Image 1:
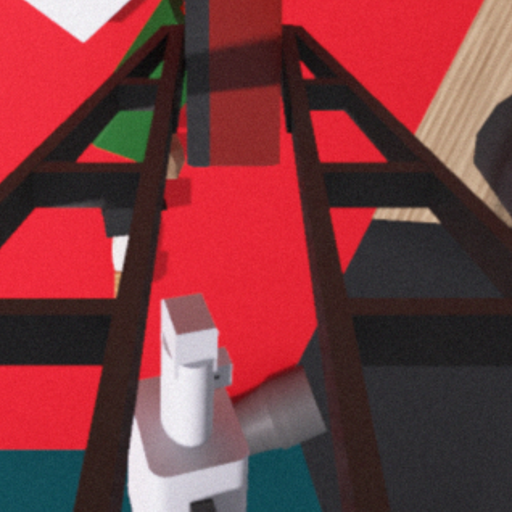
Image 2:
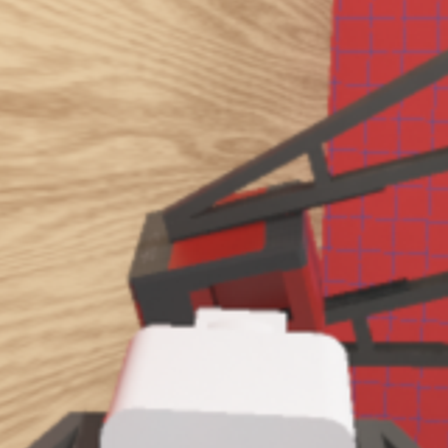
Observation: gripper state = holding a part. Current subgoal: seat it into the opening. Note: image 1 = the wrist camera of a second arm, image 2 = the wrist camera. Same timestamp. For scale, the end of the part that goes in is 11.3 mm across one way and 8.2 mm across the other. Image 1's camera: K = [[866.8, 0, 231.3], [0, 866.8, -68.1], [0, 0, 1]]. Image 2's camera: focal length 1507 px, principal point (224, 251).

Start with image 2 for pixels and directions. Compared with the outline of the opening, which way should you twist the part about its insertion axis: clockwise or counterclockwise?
Twist it counterclockwise.
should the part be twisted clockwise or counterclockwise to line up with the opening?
counterclockwise
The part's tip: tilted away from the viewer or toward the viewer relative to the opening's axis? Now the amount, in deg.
Away, 2°
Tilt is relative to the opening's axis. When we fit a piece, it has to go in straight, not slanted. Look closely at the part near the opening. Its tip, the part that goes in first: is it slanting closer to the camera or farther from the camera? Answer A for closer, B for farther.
B
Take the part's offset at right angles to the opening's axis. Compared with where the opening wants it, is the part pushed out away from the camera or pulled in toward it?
Pulled in
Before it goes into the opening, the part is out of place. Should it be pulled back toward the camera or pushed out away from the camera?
Pushed out
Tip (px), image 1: (189, 313)
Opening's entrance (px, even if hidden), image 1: (230, 142)
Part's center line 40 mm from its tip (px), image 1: (184, 482)
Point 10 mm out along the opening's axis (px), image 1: (230, 190)
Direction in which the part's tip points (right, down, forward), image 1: [0.03, -0.97, -0.24]
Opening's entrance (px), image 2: (251, 302)
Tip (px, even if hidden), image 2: (240, 339)
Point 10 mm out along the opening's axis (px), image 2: (249, 326)
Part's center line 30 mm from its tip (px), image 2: (232, 430)
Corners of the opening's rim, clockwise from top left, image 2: (208, 285), (281, 269), (293, 320), (221, 335)
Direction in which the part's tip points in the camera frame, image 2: [0.04, -0.28, 0.96]
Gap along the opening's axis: 35.5 mm
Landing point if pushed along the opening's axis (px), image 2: (247, 253)
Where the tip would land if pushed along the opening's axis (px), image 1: (186, 146)
